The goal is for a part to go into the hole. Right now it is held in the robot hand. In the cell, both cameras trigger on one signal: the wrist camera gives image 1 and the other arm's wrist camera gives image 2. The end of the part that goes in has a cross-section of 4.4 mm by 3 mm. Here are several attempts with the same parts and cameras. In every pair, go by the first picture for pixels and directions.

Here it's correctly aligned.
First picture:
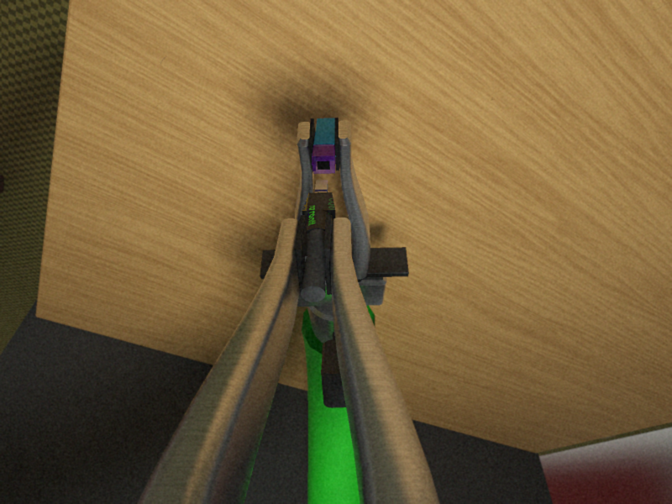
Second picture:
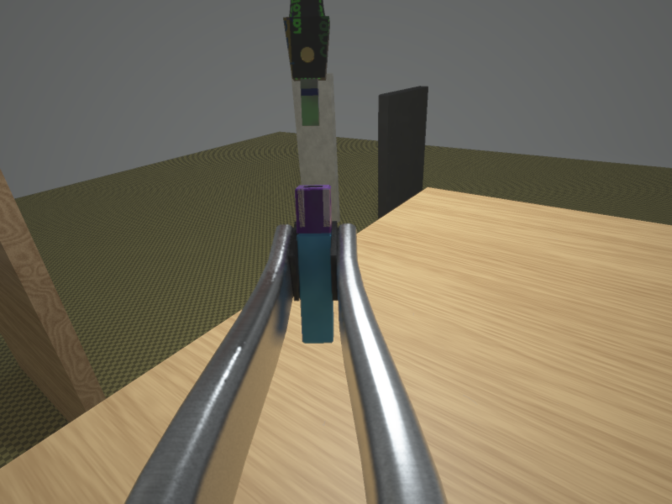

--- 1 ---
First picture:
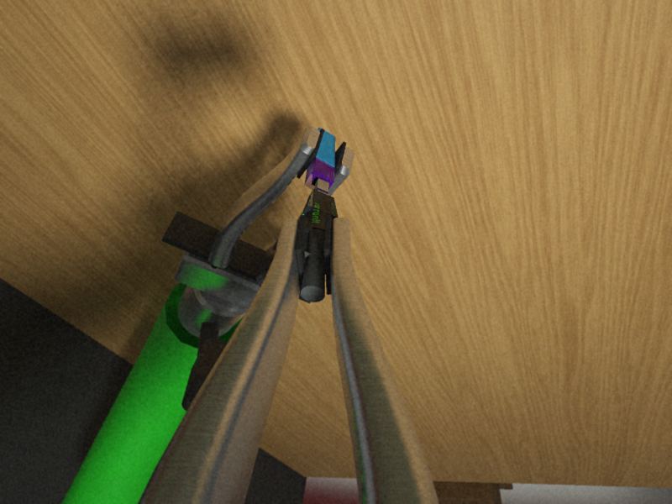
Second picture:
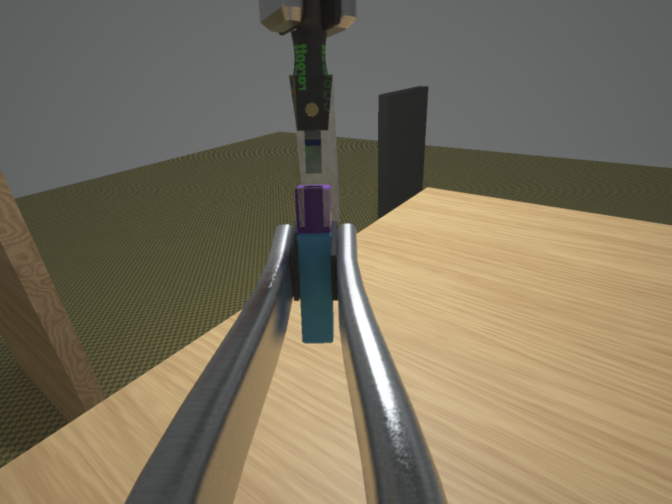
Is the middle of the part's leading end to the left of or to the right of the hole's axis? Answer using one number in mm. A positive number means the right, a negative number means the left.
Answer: 1

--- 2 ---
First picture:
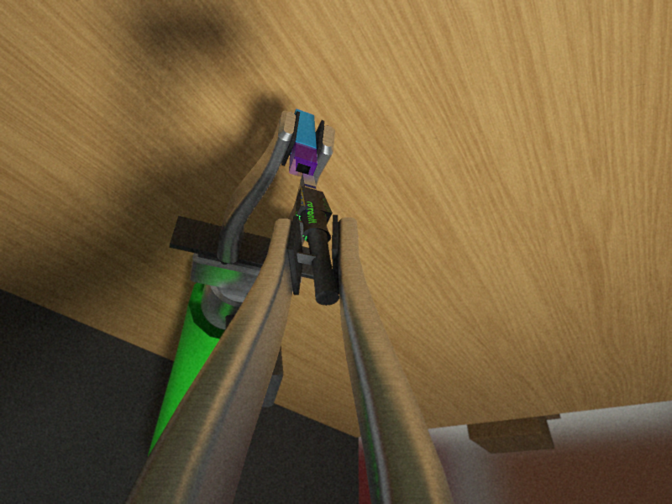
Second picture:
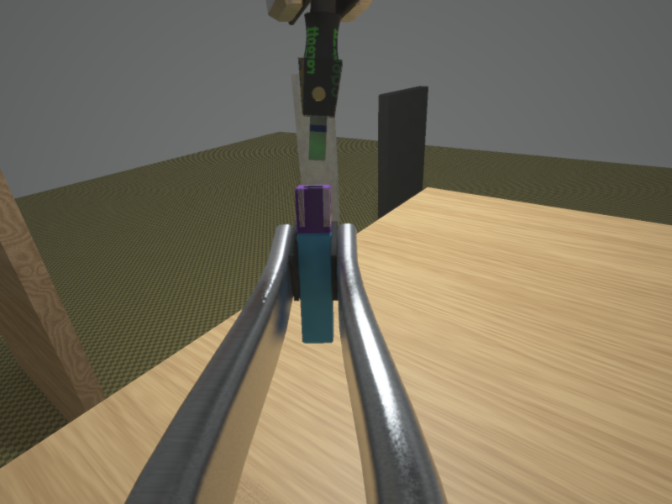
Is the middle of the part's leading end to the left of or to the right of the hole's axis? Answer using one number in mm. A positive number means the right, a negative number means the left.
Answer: 1

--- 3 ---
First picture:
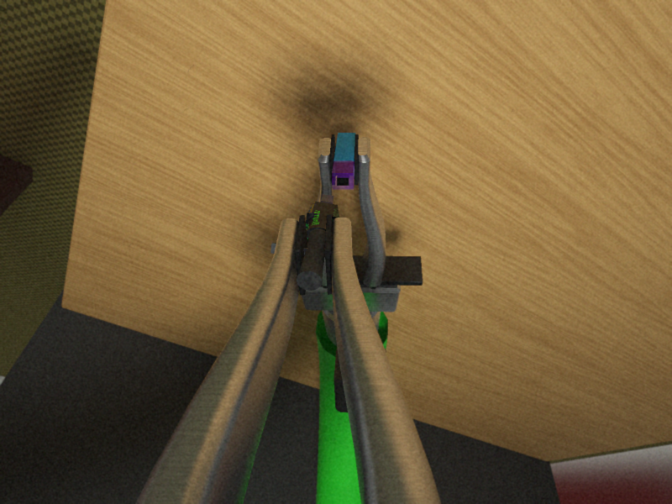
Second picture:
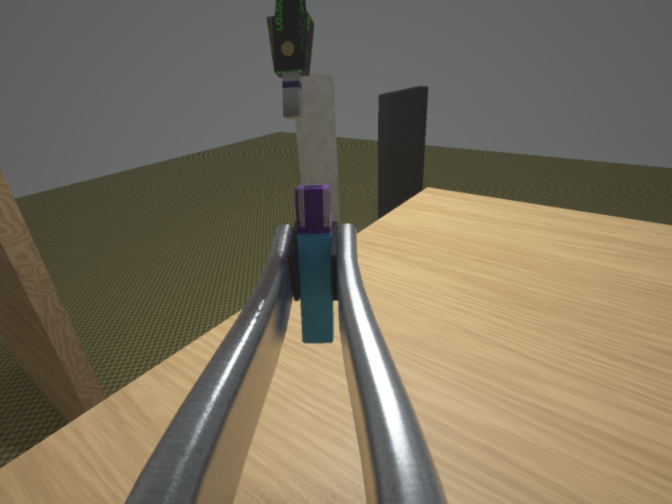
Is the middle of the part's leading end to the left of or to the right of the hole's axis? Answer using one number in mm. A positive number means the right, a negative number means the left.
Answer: -5
